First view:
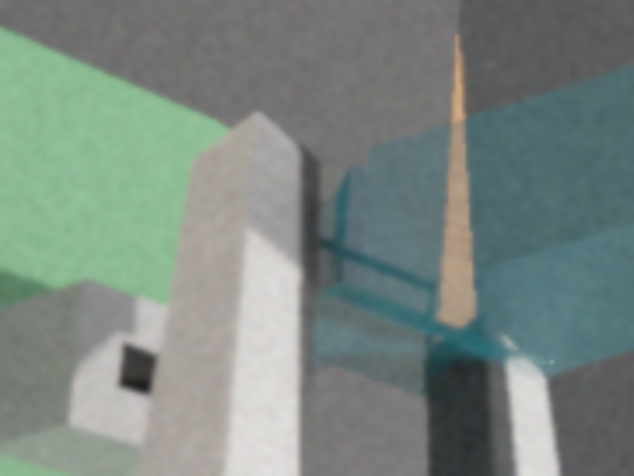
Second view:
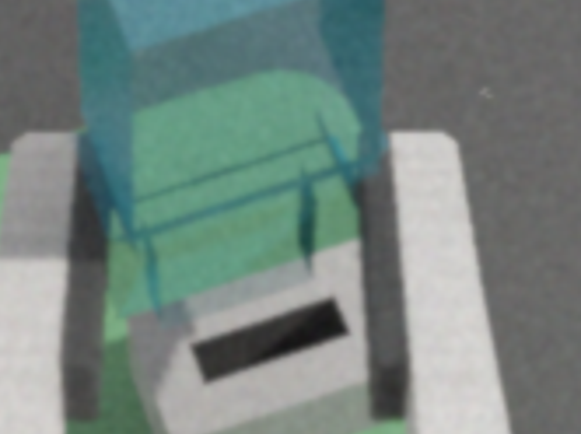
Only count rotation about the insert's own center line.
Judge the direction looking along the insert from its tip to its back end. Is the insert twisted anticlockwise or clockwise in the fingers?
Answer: Clockwise
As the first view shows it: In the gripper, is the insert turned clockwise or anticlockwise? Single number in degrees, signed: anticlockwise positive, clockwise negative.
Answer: 20
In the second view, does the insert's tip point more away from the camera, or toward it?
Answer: Away
